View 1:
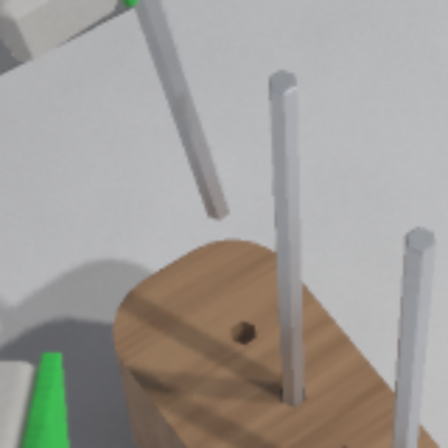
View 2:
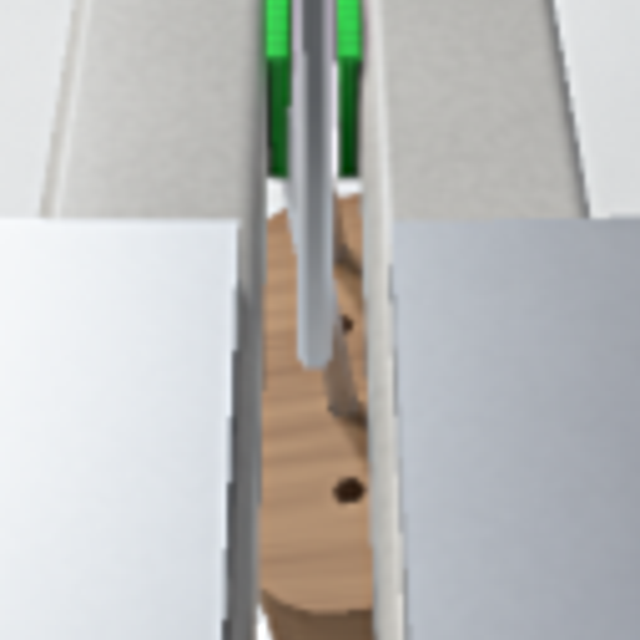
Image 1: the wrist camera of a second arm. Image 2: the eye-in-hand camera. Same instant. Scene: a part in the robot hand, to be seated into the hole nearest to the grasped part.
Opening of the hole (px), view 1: (243, 333)
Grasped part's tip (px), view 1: (218, 210)
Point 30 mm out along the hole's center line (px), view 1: (234, 218)
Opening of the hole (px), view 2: (349, 490)
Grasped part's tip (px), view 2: (315, 357)
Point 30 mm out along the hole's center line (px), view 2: (309, 307)
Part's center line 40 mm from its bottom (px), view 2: (313, 29)
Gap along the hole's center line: 2.70 cm
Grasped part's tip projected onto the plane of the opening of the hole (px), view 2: (350, 519)
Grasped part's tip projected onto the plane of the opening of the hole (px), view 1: (228, 313)

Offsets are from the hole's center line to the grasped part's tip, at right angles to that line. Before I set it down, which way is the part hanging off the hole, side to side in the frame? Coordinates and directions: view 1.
Left

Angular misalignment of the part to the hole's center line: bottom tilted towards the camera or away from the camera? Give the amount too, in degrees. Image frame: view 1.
Away, 5 degrees

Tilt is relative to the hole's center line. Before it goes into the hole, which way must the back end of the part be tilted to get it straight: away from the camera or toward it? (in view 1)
The back end must be tilted 5° away from the camera.

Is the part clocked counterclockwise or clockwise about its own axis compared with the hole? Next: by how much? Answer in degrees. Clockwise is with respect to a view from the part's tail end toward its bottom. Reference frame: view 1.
Unclear from this view: somewhere between 27 degrees clockwise and 4 degrees counterclockwise. I'd look again from closer, or from another side.

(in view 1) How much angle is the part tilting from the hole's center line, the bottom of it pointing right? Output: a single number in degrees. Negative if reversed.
6

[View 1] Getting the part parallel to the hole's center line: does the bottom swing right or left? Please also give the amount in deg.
Left, 6 degrees

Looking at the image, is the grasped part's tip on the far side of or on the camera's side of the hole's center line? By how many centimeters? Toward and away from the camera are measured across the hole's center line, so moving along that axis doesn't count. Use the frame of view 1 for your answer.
Far side, 0.33 cm
